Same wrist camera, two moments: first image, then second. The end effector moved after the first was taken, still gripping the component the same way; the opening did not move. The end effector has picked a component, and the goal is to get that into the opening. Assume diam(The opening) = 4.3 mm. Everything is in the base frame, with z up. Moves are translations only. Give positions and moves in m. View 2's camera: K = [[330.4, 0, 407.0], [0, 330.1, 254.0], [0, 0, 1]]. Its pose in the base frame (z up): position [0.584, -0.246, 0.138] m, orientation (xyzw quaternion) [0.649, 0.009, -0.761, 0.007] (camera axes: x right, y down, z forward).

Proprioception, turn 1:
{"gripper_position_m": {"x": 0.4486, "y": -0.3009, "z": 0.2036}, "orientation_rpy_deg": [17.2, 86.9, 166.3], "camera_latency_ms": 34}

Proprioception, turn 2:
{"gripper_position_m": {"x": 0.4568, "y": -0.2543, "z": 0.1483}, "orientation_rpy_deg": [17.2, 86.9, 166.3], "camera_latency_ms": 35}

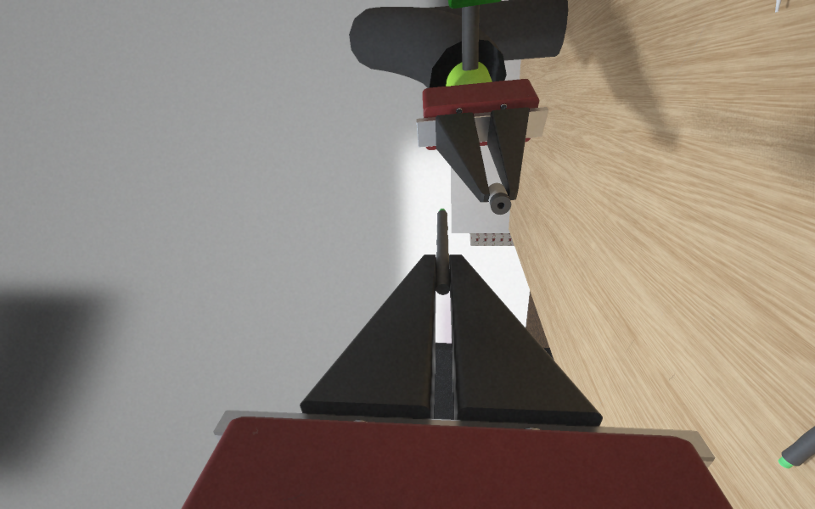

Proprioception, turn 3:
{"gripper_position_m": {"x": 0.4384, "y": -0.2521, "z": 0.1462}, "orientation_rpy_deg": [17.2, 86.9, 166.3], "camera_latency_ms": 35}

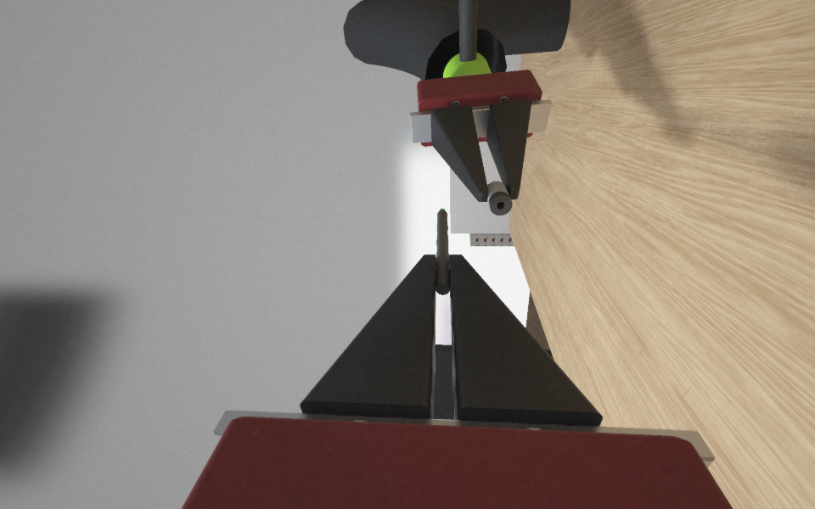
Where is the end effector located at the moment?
{"x": 0.4384, "y": -0.2521, "z": 0.1462}
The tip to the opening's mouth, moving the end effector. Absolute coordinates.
{"x": 0.4356, "y": -0.2493, "z": 0.1129}
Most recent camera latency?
35 ms
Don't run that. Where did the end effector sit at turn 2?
{"x": 0.4568, "y": -0.2543, "z": 0.1483}
